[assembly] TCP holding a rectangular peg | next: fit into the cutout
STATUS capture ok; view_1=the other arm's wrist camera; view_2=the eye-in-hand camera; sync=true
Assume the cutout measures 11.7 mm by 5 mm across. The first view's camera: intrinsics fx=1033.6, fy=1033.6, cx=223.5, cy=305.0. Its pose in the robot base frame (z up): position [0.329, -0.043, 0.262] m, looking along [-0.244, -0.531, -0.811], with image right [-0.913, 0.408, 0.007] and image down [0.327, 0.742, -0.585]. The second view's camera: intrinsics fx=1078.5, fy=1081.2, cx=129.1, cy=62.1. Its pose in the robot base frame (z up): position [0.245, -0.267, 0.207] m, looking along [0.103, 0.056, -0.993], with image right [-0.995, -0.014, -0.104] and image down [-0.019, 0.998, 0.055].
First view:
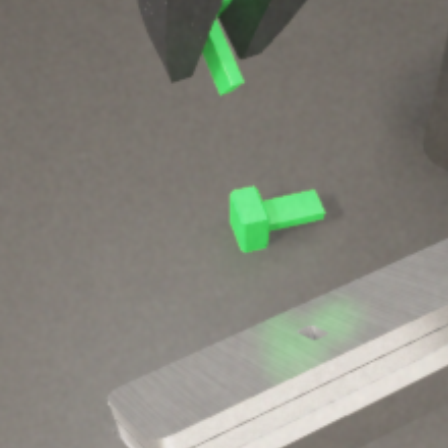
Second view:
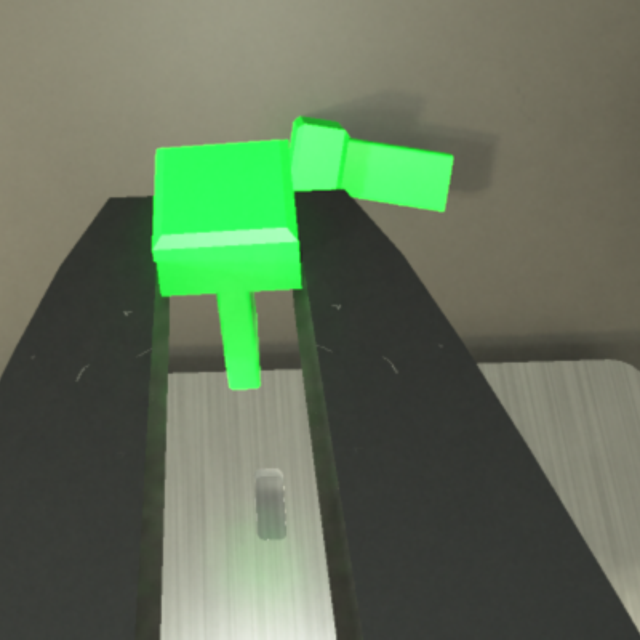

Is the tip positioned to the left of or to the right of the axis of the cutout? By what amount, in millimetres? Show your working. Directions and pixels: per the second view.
Tip at [243, 351], cutout at [270, 503]
Gap along the axis ≈ 71.1 mm
Pushed straight in, it lands at [259, 500]
Its miss has a component of 10.7 px to the left
Scale that way ≈ 5.82 px/mm
Offset = 10.7 / 5.82 = 1.8 mm
=> 1.8 mm left

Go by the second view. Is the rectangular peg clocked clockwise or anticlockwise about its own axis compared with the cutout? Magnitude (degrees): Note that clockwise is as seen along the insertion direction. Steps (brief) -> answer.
Across its tip, its midline runs from [228, 352] to [258, 350]
Matched to the cutout, that would run from [228, 352] to [258, 350]
So it's rolled about 0°
=> 0 degrees

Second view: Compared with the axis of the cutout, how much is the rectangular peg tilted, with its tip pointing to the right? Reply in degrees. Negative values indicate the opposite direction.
1

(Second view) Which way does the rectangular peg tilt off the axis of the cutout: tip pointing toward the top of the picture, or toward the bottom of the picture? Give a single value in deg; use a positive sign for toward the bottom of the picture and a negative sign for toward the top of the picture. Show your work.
Tip at [243, 351]
20 mm back along its center line: [229, 240]
If it were straight, that would be at [236, 281]
The difference has a component of 45.0 px toward the top of the picture
At about 8.67 px/mm, that's 45.0 / 8.67 = 5.2 mm
Its back end leans asin(5.2 / 20) = 15° that way, so its tip points toward the bottom of the picture
=> 15
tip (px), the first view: [232, 88]
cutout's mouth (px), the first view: [312, 332]
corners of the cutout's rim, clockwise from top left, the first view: [295, 331], [310, 324], [330, 333], [314, 340]
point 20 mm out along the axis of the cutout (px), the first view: [293, 267]
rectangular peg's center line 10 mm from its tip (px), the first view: [216, 52]
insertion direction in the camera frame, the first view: [0.29, 0.90, 0.32]
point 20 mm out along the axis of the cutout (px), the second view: [267, 471]
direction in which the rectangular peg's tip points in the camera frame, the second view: [0.14, 0.77, 0.63]
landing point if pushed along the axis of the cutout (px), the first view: [306, 334]

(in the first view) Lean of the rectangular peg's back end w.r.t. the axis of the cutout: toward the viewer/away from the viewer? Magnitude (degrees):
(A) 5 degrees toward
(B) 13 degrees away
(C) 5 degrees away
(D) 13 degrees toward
B

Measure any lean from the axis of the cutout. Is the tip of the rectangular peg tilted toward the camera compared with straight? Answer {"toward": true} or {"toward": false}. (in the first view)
{"toward": true}
